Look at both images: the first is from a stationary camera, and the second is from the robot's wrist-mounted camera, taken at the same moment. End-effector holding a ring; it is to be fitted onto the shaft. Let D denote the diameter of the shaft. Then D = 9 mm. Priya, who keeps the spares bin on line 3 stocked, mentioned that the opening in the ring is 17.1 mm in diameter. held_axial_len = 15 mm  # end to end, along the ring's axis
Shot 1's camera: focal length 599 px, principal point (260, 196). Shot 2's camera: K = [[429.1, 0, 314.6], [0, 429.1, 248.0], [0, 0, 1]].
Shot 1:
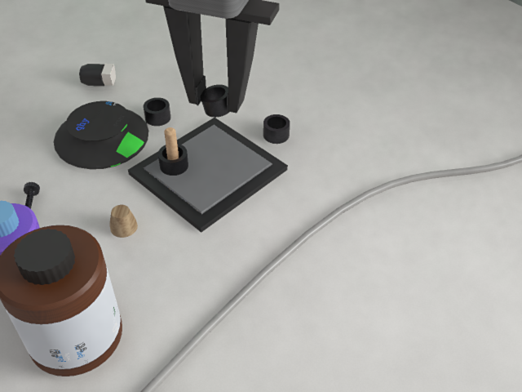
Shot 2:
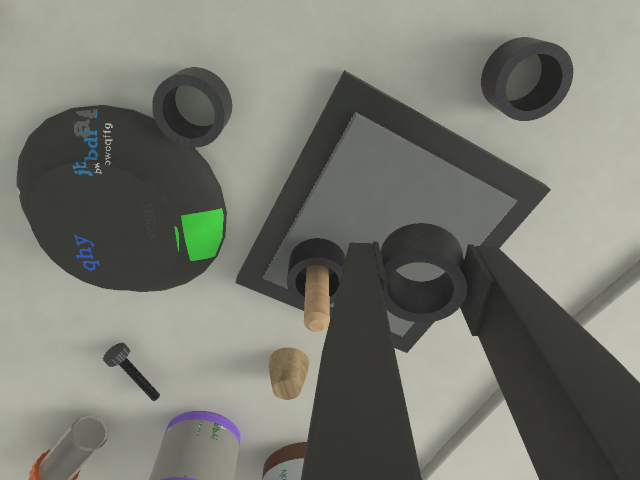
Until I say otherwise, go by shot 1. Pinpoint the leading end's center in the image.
(219, 108)

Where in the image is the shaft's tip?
(169, 129)

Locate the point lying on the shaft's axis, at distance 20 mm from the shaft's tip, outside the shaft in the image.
(167, 108)

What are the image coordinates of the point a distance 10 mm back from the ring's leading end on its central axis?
(216, 98)

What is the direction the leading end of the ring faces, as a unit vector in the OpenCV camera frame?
[0.19, 0.70, 0.69]

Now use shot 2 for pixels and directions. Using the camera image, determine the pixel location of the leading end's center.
(420, 257)

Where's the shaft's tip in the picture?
(316, 325)

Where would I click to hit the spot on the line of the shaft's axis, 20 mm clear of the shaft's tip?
(316, 371)

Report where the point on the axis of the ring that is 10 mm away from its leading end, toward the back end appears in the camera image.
(420, 278)

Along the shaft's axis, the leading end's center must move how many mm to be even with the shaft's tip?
4.9 mm

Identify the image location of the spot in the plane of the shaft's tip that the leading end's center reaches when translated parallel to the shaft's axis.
(417, 249)

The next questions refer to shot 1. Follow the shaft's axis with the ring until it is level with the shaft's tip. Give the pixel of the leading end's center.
(219, 113)

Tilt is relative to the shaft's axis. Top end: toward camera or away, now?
away

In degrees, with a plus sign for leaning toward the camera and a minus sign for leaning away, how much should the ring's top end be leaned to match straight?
+3°

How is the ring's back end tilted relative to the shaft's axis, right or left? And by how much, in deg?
left, 11°

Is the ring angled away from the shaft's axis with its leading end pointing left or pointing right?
right

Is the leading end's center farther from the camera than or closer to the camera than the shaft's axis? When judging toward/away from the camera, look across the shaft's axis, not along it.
farther

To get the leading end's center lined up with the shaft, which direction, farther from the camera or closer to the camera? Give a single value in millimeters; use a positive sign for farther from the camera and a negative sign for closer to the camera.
-15.8
